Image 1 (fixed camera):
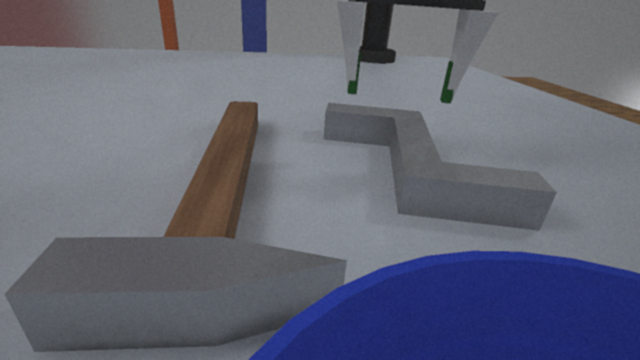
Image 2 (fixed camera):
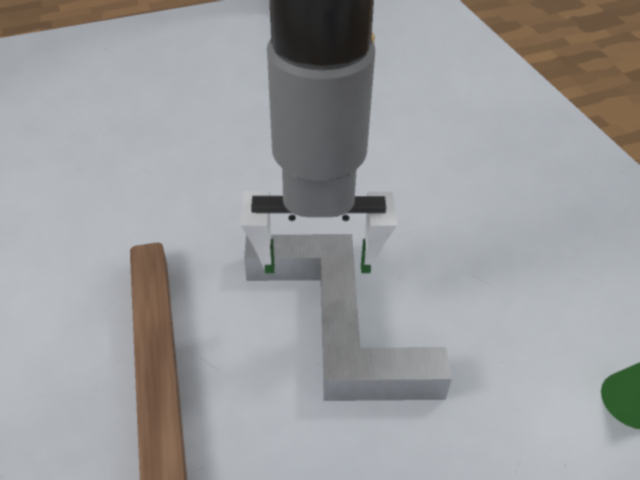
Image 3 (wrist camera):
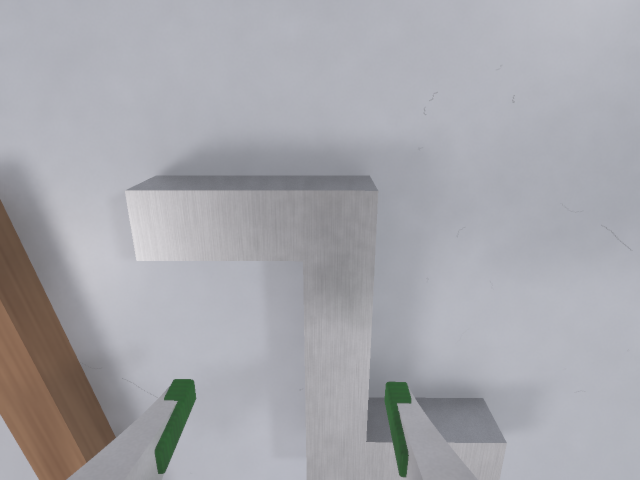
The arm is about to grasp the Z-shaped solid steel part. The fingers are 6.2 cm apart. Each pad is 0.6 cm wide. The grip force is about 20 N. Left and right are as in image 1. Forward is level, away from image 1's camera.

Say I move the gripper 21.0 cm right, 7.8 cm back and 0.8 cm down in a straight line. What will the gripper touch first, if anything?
Nothing
